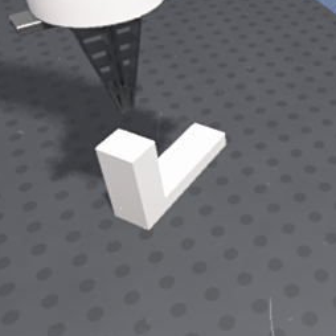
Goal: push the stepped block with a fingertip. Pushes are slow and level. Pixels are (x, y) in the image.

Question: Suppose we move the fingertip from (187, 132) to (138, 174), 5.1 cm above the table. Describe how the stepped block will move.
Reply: It slides, and turns clockwise by about 25° (seen from above).
